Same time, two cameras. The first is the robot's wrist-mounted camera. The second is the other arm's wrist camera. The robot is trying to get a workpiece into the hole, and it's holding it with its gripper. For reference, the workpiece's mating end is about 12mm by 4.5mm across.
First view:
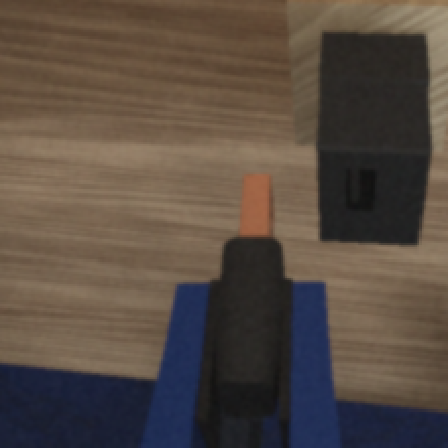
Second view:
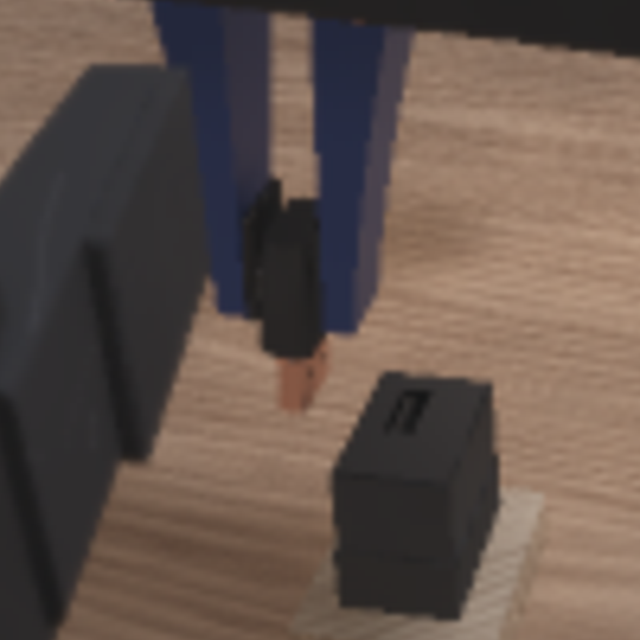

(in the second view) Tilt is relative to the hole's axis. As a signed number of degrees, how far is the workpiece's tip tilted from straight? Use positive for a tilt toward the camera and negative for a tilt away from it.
-4°
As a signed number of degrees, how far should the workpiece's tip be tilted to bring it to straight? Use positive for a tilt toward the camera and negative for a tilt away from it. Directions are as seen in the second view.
+4°
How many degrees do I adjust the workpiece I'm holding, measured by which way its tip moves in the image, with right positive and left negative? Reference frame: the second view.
3°
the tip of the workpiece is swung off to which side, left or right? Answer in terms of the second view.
left
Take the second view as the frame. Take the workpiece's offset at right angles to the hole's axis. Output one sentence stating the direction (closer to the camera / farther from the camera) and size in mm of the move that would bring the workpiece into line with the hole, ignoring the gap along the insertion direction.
Move it 5.8 mm closer to the camera.
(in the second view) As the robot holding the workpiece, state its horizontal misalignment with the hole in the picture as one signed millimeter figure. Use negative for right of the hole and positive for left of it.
+16.0 mm
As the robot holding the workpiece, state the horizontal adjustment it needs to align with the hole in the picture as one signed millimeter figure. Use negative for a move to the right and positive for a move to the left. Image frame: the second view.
-16.0 mm
